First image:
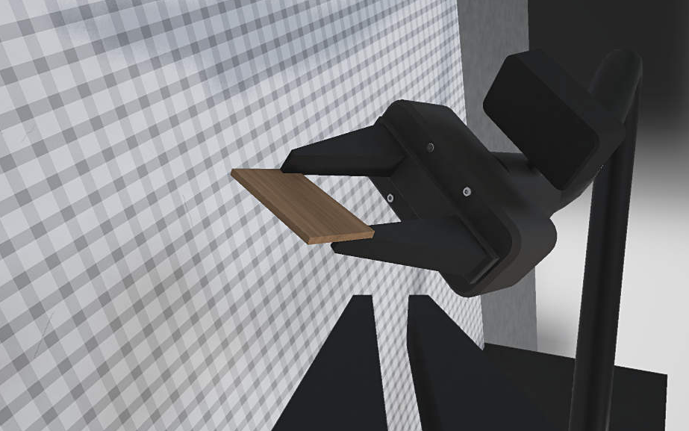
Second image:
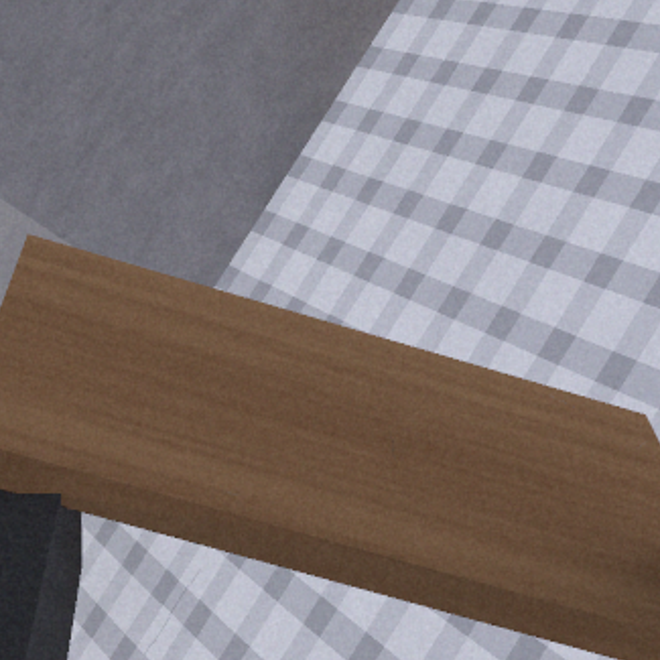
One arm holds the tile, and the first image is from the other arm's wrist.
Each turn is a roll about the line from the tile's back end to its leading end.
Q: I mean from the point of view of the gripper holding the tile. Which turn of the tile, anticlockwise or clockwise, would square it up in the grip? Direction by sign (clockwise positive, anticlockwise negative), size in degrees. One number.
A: -17

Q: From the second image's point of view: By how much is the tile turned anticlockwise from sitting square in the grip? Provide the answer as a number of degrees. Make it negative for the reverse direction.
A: -17

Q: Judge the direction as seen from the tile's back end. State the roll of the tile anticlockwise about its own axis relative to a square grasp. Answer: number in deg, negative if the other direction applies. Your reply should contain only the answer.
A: -17

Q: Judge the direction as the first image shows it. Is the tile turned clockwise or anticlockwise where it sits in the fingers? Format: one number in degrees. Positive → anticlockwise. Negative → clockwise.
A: 17
